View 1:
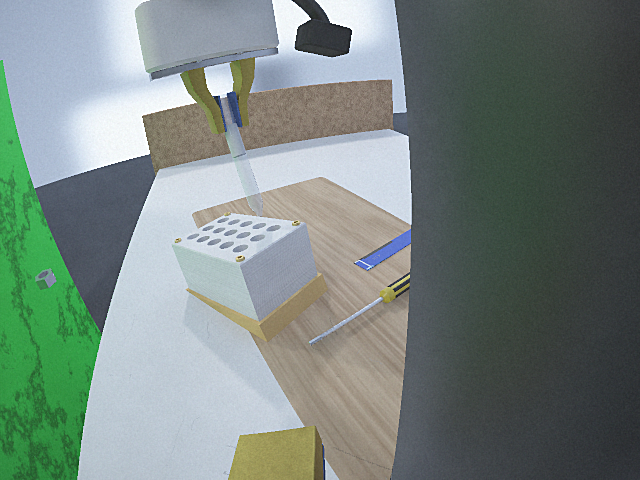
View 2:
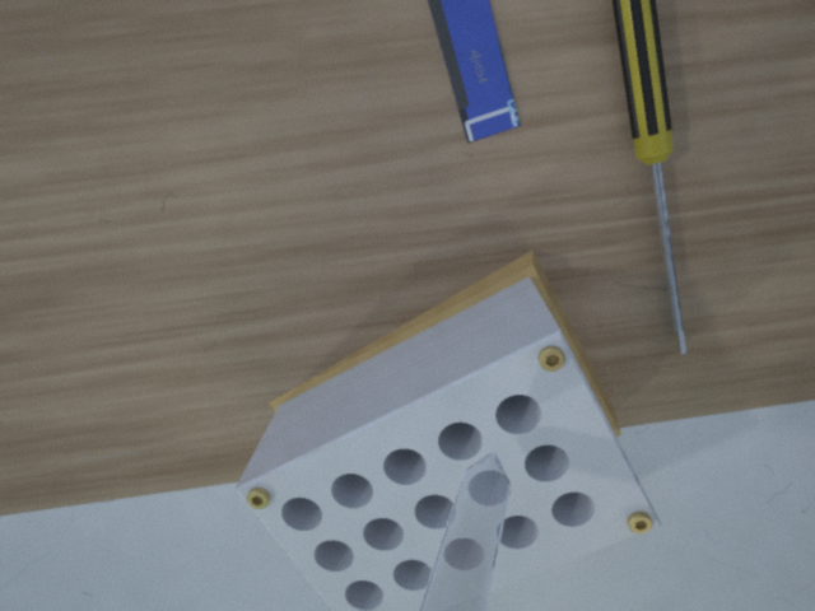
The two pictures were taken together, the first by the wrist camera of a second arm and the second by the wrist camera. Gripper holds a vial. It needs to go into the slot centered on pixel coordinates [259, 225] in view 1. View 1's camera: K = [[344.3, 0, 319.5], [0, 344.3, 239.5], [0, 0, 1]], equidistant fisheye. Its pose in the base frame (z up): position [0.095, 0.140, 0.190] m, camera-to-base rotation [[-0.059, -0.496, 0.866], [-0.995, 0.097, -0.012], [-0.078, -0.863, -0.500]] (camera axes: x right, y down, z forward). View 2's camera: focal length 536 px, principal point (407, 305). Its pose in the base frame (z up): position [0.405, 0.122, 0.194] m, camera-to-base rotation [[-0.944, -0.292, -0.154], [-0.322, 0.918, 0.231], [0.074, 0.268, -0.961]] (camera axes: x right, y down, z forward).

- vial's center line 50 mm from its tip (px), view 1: (240, 159)
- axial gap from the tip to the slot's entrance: 10.4 mm
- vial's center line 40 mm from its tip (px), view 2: (460, 581)
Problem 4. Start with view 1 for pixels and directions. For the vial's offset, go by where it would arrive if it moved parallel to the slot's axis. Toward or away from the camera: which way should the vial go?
Away from the camera
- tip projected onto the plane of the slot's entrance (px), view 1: (263, 227)
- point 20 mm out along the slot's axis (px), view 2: (464, 487)
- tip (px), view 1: (260, 216)
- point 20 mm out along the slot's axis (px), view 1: (253, 204)
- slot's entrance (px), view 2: (460, 441)
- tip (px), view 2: (492, 457)
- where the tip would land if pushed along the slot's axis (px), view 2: (489, 435)
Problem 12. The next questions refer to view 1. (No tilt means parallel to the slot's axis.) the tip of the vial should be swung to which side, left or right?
left
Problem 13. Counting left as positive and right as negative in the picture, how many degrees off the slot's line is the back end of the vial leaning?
4.4°
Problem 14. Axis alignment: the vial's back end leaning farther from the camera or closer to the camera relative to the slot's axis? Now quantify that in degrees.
farther, 14.4°
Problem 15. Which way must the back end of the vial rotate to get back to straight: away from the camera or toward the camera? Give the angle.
Toward the camera, 14.4°
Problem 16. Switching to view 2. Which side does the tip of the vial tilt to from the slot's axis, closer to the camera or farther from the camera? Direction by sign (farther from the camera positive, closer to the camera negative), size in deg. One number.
-0.4
